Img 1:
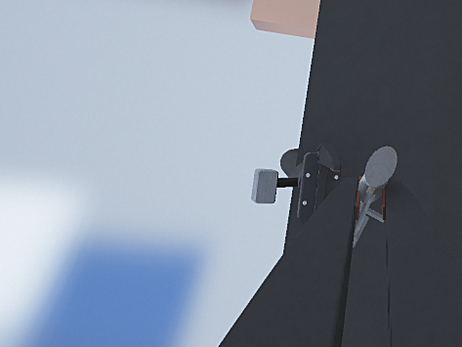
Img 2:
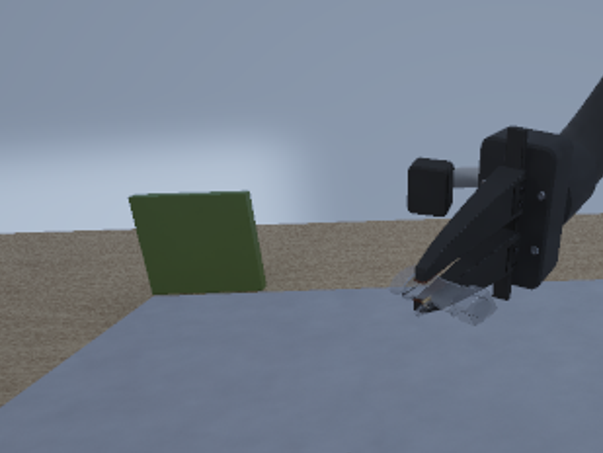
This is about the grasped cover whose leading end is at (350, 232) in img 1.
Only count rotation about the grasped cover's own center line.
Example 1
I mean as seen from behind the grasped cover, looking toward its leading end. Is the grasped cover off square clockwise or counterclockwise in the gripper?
clockwise

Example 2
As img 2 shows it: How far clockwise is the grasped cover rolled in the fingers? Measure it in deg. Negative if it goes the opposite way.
-24.5
